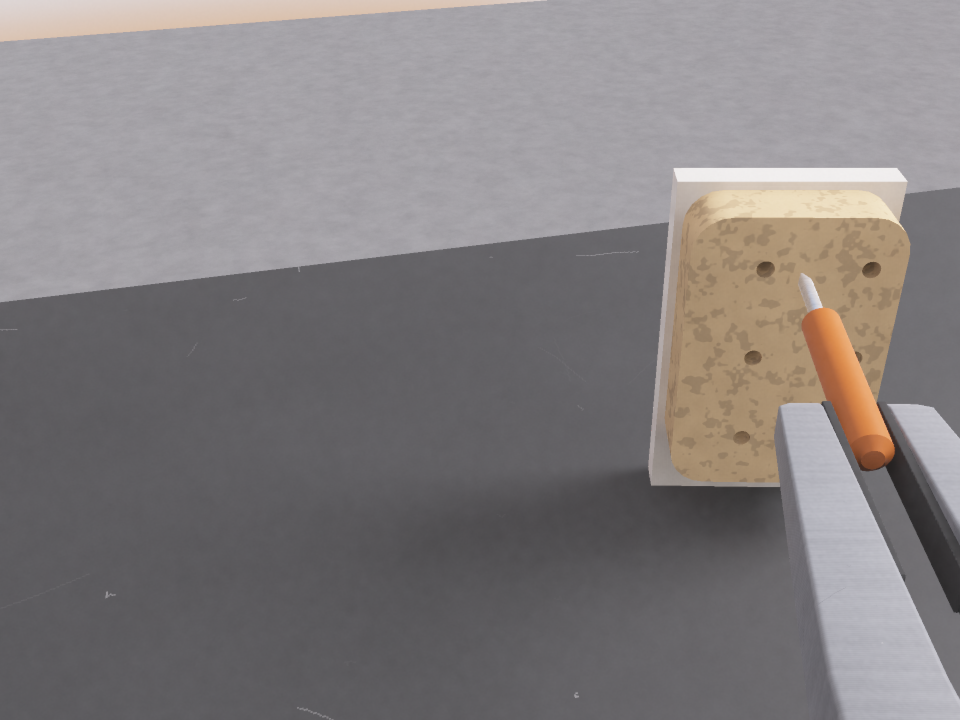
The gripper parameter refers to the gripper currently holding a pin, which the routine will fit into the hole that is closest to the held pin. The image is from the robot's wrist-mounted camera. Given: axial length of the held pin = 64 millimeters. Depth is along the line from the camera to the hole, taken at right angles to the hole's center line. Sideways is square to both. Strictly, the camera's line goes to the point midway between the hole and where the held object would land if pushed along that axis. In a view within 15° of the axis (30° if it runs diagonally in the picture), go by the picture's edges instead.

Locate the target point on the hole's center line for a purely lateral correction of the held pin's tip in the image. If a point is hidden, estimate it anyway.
(775, 293)

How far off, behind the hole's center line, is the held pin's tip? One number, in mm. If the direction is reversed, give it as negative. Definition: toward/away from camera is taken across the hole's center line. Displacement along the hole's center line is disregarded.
-1.9

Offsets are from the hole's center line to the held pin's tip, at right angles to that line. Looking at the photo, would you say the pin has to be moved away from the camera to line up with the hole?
Yes

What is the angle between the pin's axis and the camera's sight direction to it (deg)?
29°

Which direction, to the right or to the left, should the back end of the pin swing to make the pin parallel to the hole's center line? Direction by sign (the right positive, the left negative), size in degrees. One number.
2

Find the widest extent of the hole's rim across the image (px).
19 px

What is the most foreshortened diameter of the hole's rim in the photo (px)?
16 px

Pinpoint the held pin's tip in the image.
(801, 273)

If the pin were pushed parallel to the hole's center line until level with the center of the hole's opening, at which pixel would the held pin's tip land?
(790, 250)

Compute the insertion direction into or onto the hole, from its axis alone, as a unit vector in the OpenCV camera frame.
[0.05, -0.53, 0.85]

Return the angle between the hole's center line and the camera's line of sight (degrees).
29°

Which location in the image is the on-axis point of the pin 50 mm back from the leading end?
(854, 410)

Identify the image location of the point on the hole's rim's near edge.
(762, 262)

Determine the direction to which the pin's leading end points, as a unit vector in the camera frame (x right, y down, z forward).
[0.09, -0.53, 0.84]

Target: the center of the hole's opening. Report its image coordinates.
(765, 269)

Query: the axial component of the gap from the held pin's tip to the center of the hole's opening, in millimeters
11.0 mm
